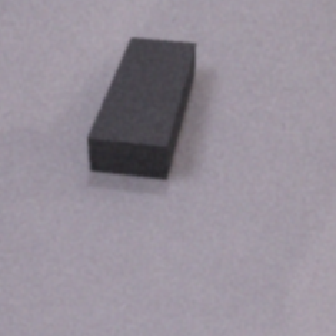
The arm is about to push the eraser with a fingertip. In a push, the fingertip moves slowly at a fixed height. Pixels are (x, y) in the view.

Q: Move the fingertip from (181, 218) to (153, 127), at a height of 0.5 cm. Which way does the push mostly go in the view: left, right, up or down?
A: up

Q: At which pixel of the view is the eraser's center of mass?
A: (147, 102)

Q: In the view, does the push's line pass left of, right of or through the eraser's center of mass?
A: Through it

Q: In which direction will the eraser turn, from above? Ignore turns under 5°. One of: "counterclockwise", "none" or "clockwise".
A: none
